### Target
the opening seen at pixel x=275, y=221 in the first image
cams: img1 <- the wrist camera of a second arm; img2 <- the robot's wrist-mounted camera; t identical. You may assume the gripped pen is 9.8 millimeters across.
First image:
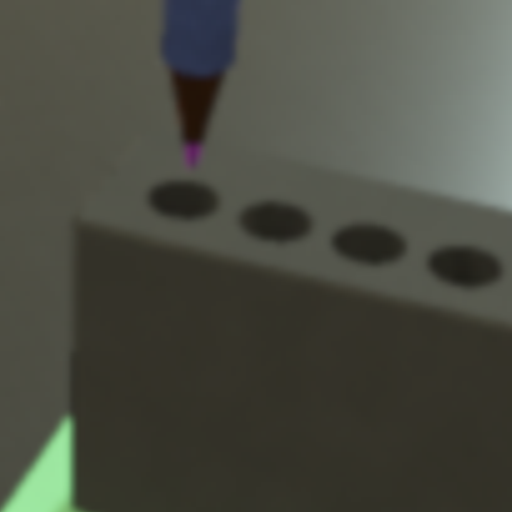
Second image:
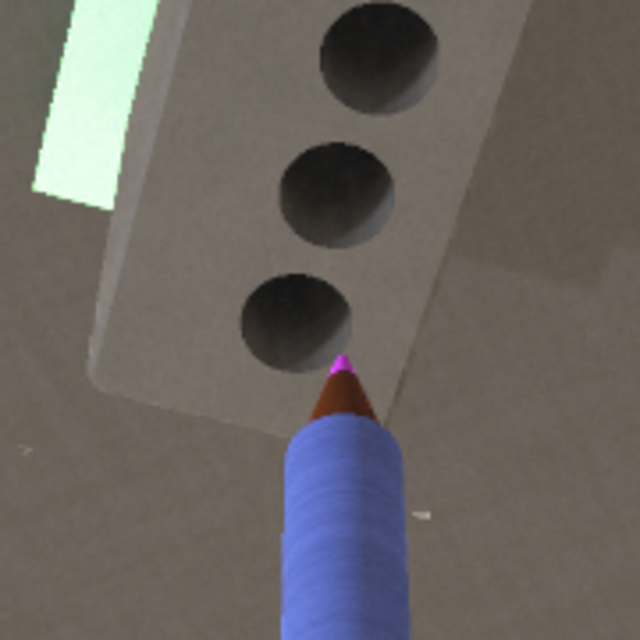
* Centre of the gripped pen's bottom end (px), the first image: [191, 167]
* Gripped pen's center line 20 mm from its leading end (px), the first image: [199, 34]
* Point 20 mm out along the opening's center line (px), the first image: [286, 92]
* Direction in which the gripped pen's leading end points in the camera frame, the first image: [-0.12, 0.88, 0.47]
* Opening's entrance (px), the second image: [336, 196]
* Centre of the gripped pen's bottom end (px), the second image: [342, 359]
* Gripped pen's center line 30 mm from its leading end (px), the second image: [345, 555]
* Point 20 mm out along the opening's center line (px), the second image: [335, 310]
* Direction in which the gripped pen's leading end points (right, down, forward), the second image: [-0.01, -0.61, 0.79]
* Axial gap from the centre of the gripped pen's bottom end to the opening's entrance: 7.8 mm
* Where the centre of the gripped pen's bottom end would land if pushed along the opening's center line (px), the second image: [343, 315]
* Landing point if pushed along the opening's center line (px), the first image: [188, 216]
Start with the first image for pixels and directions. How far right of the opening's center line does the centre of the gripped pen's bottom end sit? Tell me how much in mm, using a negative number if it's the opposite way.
-11.9
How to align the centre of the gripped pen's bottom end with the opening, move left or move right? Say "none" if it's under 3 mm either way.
Right
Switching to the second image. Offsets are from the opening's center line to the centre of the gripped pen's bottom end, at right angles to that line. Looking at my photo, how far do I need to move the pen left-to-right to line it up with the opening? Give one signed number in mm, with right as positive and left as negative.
-0.7 mm
